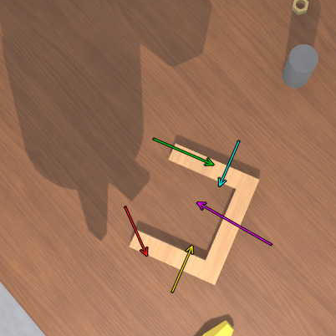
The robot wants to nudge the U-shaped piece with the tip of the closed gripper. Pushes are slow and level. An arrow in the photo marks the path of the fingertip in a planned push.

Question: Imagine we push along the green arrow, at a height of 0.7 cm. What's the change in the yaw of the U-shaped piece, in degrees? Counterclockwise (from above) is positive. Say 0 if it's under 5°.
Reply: -24

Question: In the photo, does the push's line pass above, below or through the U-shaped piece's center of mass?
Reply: Above it
